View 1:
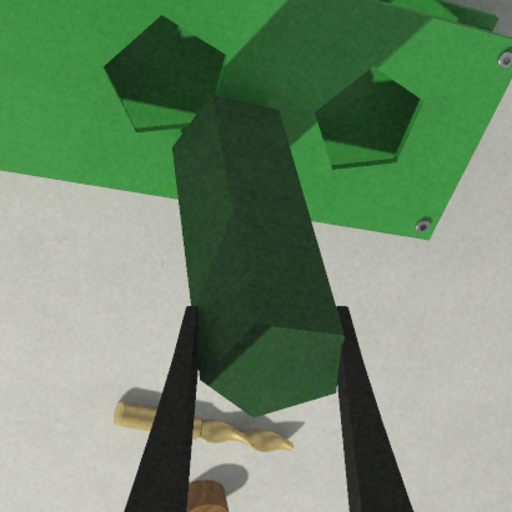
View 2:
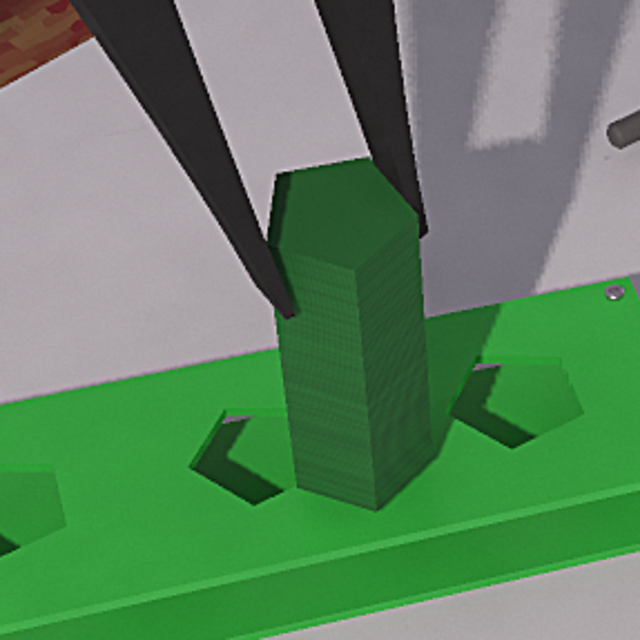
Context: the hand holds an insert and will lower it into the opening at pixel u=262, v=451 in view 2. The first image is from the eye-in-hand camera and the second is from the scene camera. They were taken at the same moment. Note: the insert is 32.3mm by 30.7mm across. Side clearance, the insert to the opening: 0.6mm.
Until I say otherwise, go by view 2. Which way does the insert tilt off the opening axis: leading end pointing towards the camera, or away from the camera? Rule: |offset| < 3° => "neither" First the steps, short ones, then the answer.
Leading end at (360, 456)
50 mm back along its center line: (347, 319)
If it were straight, that would be at (342, 299)
The difference has a component of 19.0 px towards the camera
At about 3.08 px/mm, that's 19.0 / 3.08 = 6.2 mm
Its rear end leans asin(6.2 / 50) = 7° that way, so its leading end points away from the camera
Answer: Away
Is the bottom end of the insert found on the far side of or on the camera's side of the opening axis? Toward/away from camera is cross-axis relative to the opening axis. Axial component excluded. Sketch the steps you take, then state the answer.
View 2: leading end at (360, 456), opening at (262, 451)
View 1: leading end at (230, 143), opening at (168, 80)
Let g be the gap along the axis, d the offset away from view 2's camera, and s the offset to the right in view 2
s ≈ 22.3 mm
In view 2 it looks -4.3 mm out along the axis: 0.7 g + 0.71 d - 0.02 s = -4.3
In view 1 it looks 20.5 mm out along the axis: 0.4 g - 0.77 d + 0.5 s = 20.5
Solving: g = 4.5 mm, d = -9.8 mm
Answer: Camera's side
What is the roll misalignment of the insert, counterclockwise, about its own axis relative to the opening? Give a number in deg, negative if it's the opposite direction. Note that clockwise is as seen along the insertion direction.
17
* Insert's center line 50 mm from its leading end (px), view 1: (255, 261)
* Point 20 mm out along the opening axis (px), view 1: (176, 113)
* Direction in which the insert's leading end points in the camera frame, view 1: [-0.15, -0.74, 0.65]
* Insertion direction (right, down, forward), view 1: [-0.19, -0.66, 0.73]
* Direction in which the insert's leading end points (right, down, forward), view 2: [-0.08, 0.59, 0.80]
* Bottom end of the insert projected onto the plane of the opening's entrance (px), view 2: (361, 468)
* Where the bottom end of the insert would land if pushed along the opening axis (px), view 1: (228, 136)
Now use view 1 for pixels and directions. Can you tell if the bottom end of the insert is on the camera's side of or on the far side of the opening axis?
Far side
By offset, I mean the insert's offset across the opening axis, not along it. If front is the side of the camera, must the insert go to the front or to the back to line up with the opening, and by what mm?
To the front, 21.3 mm.
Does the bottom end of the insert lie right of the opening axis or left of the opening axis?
Right
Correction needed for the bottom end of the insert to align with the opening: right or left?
Left
